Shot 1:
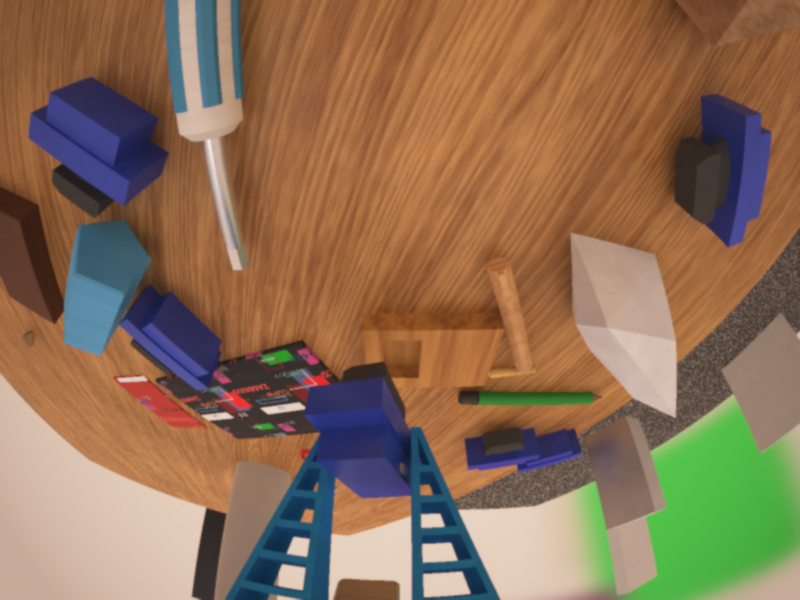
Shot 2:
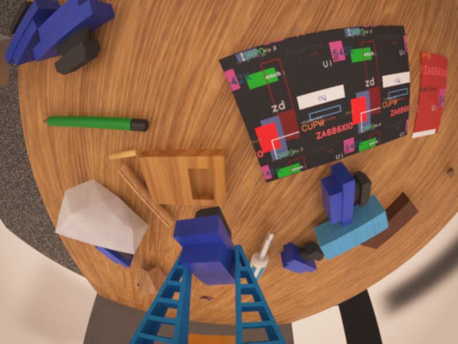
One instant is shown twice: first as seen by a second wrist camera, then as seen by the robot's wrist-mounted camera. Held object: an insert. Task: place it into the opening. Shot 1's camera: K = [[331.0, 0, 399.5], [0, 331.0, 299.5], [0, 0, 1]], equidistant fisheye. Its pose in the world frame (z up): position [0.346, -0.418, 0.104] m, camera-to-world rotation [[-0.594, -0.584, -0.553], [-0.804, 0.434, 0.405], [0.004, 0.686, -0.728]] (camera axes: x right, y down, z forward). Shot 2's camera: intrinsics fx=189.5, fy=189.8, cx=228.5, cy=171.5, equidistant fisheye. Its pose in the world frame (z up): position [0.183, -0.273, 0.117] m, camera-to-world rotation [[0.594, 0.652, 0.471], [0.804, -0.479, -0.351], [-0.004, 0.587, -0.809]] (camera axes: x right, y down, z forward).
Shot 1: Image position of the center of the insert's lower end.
[376, 380]
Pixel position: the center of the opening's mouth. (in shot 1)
[402, 360]
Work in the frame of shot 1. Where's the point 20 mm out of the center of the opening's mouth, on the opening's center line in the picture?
[402, 397]
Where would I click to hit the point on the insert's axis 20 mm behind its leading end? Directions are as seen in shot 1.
[374, 423]
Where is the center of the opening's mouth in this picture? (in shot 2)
[201, 185]
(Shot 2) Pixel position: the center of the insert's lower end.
[215, 217]
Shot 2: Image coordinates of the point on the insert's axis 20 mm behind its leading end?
[213, 241]
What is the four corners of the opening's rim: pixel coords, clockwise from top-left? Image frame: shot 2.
[187, 168], [212, 168], [214, 199], [192, 199]
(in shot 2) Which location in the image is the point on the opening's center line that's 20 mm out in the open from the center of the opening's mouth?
[198, 204]
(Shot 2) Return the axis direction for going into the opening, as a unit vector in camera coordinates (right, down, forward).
[0.00, -0.59, 0.81]
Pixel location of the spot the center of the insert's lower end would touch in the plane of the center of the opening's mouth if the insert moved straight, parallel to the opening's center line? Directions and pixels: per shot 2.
[216, 198]
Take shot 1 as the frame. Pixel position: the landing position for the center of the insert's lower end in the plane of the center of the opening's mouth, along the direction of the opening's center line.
[378, 343]
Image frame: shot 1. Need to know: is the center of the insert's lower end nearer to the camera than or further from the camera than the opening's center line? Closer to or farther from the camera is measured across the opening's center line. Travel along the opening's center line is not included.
nearer
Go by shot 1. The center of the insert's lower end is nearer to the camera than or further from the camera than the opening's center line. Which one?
nearer
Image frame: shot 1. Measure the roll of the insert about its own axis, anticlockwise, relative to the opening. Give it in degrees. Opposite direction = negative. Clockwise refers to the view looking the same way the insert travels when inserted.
+15
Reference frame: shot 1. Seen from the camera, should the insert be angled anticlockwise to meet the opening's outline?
No
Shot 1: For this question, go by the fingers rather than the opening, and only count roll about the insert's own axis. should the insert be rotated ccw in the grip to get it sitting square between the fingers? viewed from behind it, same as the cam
no
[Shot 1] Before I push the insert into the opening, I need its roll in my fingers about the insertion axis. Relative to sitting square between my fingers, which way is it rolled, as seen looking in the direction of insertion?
Counterclockwise
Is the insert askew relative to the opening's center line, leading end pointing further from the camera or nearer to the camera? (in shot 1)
further
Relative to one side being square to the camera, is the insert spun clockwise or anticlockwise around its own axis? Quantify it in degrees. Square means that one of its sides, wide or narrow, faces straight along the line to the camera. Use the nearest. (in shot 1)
20° anticlockwise
